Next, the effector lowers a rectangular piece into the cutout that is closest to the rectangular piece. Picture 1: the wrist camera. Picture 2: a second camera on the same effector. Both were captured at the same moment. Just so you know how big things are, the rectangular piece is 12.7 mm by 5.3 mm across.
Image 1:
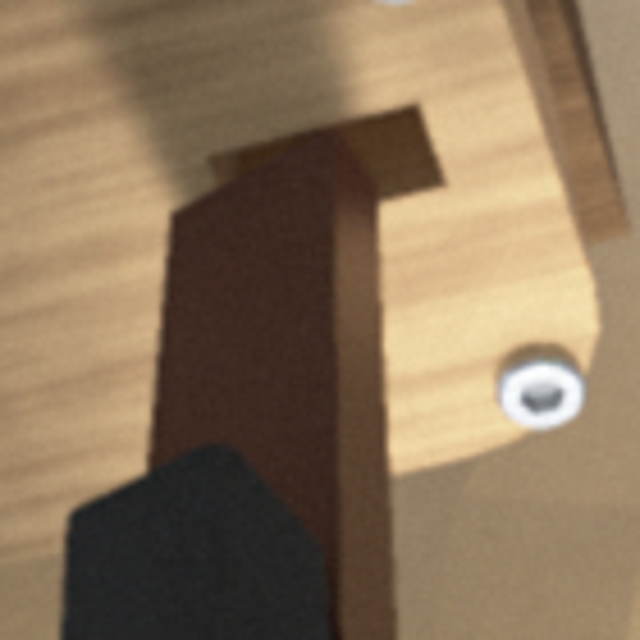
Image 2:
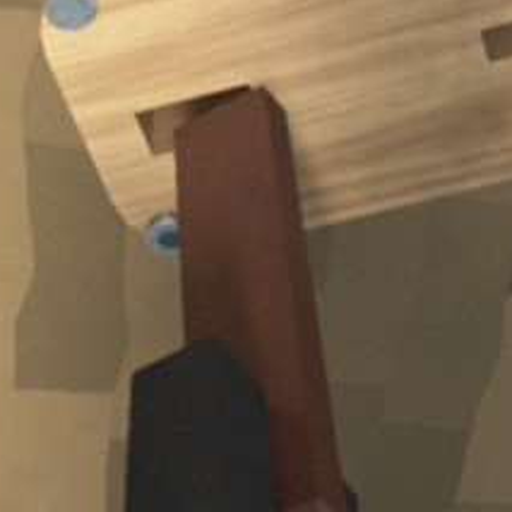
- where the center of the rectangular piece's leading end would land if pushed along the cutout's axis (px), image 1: (273, 186)
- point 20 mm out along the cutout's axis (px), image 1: (342, 402)
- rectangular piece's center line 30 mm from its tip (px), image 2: (251, 333)
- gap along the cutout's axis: 0.5 mm
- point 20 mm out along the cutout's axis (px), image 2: (202, 242)
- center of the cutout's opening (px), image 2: (199, 120)
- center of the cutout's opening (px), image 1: (327, 171)
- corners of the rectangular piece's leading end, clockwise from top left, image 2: (183, 125), (259, 86), (275, 104), (199, 142)
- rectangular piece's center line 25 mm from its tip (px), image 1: (266, 453)
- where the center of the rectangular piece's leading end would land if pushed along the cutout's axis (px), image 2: (228, 112)
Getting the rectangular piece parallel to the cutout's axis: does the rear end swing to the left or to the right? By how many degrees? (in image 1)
right, 2 degrees
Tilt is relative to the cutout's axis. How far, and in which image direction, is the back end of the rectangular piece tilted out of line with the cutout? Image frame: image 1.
2° to the left
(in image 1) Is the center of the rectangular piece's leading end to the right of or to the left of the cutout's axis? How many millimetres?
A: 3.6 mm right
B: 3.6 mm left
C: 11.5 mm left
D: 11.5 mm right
B
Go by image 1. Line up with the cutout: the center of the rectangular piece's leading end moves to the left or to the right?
right
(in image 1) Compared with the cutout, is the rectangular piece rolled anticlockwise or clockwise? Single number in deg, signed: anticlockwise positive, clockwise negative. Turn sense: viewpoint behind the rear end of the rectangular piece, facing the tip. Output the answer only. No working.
16
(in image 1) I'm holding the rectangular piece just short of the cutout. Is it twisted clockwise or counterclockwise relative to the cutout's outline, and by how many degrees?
Counterclockwise, 16 degrees.
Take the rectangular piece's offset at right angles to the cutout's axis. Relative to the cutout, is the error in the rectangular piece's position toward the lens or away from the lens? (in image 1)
Away from the lens
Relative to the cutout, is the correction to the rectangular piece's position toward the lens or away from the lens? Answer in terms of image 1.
Toward the lens
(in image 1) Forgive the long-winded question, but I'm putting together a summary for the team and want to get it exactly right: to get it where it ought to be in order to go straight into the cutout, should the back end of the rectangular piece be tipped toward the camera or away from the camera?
Away
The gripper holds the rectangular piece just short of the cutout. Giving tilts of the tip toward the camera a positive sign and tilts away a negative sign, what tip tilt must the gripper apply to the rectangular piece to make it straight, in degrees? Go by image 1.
+6°
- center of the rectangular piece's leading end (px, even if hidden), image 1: (273, 191)
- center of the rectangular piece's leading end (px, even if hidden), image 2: (229, 114)
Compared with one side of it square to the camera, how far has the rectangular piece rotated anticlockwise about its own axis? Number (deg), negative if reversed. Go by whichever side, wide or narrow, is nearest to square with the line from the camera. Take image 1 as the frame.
34
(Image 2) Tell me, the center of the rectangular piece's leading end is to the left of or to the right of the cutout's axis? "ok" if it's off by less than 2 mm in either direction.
right
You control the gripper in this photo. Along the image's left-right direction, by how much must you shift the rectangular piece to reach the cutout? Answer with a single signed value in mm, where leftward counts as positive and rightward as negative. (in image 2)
+3.6 mm
